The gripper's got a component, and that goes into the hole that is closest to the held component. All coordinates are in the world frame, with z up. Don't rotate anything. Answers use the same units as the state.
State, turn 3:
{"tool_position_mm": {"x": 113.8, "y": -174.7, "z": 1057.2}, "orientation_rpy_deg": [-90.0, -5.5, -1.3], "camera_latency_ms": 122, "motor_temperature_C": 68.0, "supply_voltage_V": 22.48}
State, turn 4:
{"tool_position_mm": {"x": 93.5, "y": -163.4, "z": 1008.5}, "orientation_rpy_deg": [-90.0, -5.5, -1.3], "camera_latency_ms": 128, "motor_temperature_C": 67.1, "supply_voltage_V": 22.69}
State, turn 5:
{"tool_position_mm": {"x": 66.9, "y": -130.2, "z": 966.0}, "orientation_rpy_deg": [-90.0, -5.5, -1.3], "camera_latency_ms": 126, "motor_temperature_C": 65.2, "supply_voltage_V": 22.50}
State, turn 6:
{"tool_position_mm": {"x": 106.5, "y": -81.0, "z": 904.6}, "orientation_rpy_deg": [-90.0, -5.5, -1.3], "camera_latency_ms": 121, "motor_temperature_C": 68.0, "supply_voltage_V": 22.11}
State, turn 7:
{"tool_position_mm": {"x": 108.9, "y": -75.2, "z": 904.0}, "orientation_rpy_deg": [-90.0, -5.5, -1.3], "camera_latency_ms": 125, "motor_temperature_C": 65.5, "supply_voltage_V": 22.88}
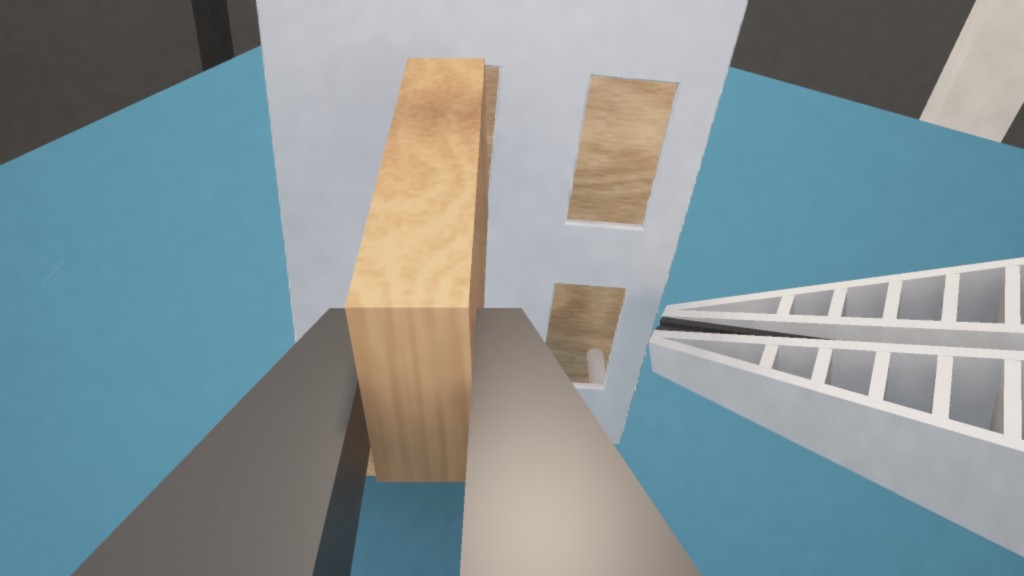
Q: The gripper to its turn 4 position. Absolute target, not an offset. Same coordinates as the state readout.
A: {"x": 93.5, "y": -163.4, "z": 1008.5}
